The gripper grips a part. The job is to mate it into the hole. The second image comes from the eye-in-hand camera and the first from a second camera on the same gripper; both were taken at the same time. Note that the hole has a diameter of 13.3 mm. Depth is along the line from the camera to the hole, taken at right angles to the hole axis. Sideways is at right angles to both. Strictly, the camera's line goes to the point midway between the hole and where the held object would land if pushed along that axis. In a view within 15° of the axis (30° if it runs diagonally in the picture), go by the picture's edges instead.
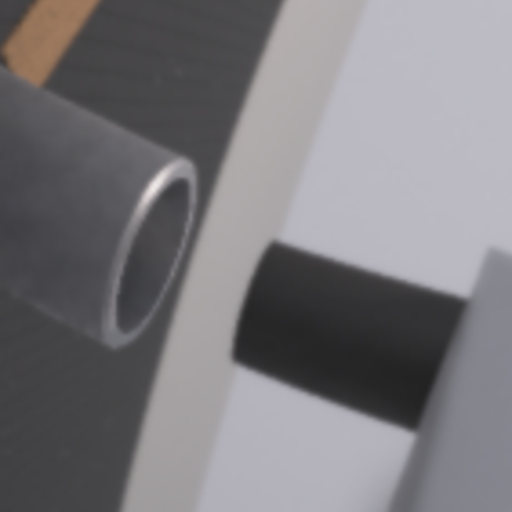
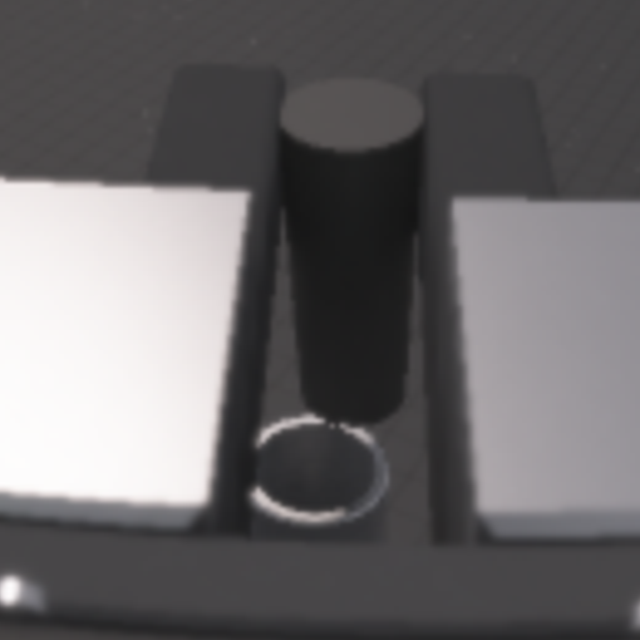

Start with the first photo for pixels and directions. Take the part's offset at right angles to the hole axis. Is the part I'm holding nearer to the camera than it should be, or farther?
It's farther than it should be.
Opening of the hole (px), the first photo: (154, 255)
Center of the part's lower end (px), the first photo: (254, 301)
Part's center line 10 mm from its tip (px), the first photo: (370, 343)
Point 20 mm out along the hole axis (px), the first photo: (395, 357)
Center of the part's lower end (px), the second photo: (353, 391)
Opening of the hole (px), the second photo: (314, 466)
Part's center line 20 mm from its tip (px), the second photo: (351, 237)
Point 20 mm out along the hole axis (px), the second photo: (315, 327)
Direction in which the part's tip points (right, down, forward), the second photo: [-0.01, 0.89, 0.45]
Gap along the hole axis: 7.7 mm
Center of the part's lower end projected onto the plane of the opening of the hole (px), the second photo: (351, 441)
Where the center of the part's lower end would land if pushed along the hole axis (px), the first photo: (171, 264)
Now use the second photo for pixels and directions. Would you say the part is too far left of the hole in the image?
No
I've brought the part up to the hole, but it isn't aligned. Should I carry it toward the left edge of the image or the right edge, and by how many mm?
The left edge, 4.0 mm
